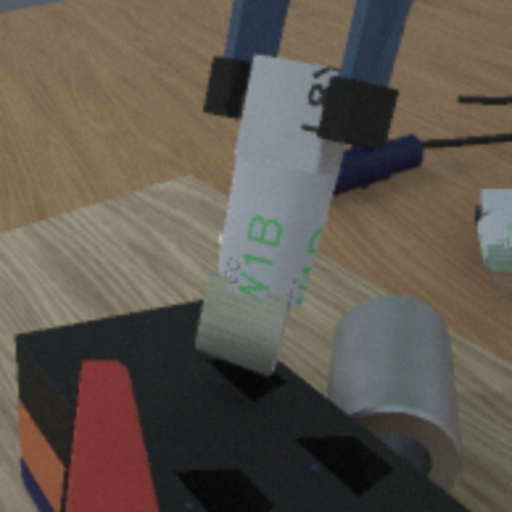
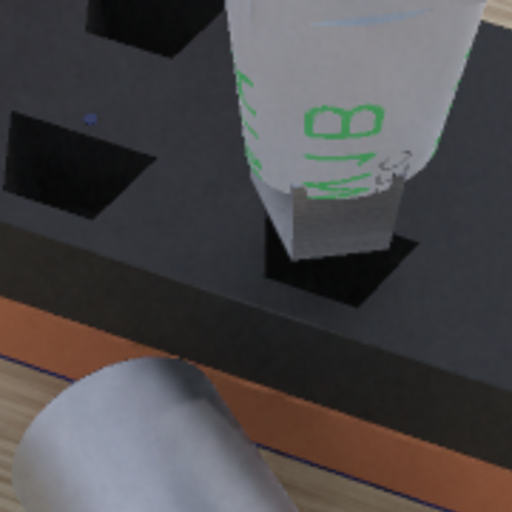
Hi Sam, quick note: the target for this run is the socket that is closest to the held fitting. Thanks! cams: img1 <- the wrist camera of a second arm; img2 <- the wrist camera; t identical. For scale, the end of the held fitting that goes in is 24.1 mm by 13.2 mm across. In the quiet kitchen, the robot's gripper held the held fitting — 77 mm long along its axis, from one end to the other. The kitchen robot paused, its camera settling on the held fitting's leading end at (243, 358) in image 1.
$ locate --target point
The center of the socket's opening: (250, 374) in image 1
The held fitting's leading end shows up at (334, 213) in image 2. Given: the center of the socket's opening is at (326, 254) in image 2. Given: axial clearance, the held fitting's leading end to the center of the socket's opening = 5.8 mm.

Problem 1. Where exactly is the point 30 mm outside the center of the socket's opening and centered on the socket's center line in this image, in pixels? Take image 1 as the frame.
(258, 275)
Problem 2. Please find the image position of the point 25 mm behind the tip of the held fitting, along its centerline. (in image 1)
(262, 270)
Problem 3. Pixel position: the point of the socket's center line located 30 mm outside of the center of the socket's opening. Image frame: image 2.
(336, 97)
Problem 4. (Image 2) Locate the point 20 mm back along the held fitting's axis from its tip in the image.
(343, 138)
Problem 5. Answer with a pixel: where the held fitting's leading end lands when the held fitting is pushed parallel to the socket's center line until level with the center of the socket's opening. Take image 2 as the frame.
(333, 239)
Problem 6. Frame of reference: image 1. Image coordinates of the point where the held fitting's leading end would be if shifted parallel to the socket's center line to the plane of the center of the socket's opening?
(241, 376)
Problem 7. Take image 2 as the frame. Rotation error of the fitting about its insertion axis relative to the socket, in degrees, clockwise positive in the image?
-27.4
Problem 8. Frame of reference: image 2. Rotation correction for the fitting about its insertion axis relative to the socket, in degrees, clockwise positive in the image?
+27.4
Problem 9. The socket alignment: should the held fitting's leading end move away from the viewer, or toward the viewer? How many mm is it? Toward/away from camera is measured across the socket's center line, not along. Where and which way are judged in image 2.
2.8 mm toward
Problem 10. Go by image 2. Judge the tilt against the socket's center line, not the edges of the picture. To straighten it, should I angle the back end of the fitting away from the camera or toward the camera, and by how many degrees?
Away from the camera, 13.1 degrees
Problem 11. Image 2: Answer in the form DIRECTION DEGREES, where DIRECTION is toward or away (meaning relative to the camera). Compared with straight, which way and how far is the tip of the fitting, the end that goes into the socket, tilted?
away 13.1
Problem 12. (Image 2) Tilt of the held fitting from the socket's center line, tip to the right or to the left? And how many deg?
0.9° left
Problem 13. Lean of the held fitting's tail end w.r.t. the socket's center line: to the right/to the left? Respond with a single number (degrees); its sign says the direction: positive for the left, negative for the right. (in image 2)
-0.9
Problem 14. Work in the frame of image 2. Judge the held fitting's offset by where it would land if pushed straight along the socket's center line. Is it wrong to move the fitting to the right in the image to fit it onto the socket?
Yes
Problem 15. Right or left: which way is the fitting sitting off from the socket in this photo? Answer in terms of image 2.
right
